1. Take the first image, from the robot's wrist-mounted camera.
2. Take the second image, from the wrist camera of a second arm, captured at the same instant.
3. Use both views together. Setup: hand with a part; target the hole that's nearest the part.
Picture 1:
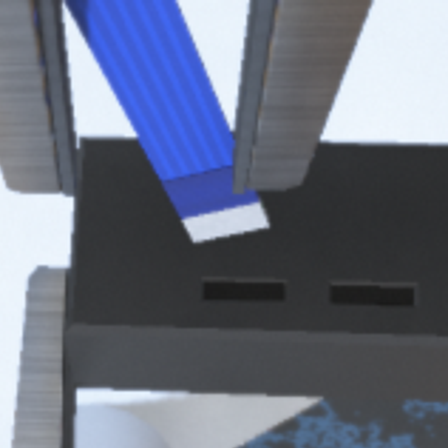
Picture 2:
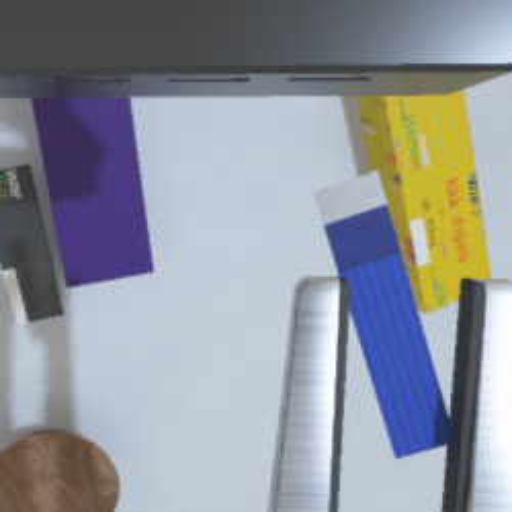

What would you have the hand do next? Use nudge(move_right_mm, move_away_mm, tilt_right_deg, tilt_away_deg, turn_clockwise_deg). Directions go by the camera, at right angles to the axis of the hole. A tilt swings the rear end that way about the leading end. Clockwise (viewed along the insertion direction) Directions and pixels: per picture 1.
nudge(2.3, 0.2, 20, 0, 3)
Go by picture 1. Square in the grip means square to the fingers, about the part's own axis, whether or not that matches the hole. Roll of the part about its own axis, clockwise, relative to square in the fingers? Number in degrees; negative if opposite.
0.5
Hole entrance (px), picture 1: [244, 289]
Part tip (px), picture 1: [231, 231]
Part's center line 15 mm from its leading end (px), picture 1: [184, 134]
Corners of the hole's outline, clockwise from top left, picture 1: [203, 279], [286, 281], [285, 300], [202, 297]
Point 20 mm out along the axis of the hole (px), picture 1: [264, 181]
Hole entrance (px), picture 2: [329, 79]
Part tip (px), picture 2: [345, 181]
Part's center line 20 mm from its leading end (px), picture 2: [392, 339]
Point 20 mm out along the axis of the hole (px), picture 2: [321, 254]
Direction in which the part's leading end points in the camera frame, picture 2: [-0.34, -0.93, -0.17]
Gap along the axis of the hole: 11.5 mm
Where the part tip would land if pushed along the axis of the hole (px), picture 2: [350, 79]
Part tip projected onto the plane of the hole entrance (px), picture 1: [223, 288]
